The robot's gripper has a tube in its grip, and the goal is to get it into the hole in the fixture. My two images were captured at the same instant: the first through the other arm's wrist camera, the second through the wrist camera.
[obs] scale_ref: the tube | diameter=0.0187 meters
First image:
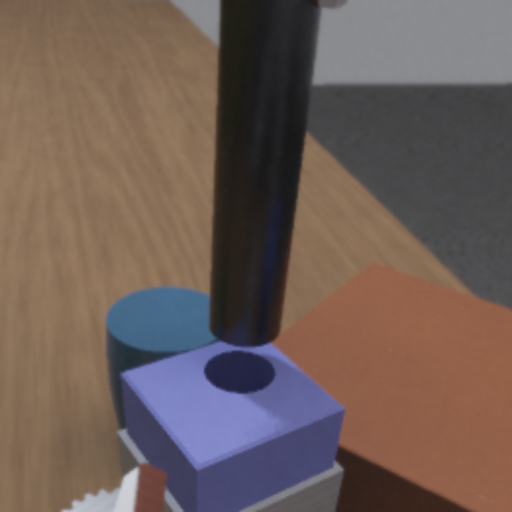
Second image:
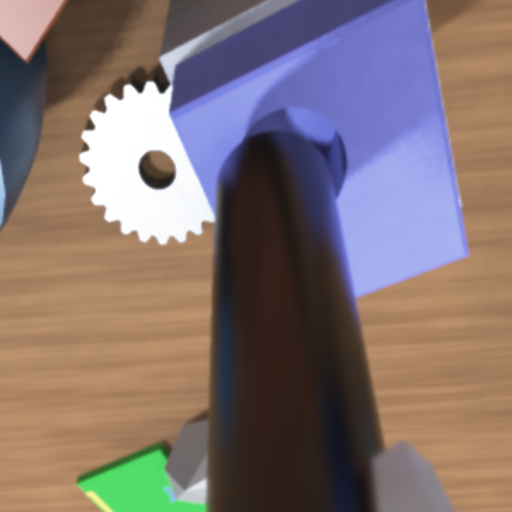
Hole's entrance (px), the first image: x=239, y=371
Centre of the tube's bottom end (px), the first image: x=244, y=326
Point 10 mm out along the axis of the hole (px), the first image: x=241, y=339
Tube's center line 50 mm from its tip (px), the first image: x=261, y=117
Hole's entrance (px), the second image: x=290, y=171
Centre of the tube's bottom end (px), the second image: x=273, y=196
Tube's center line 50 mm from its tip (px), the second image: x=290, y=397
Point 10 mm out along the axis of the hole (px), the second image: x=293, y=199
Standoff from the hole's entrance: 11.8 mm
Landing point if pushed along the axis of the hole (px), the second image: x=271, y=162
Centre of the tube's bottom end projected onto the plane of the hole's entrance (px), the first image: x=242, y=363
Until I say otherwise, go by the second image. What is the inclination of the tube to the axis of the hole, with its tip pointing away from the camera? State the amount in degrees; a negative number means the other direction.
1
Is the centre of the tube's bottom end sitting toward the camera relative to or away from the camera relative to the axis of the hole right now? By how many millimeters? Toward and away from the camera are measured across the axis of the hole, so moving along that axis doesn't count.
Toward, 1.7 mm
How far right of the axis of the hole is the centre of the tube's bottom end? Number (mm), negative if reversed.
-3.0
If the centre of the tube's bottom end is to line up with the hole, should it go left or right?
Right
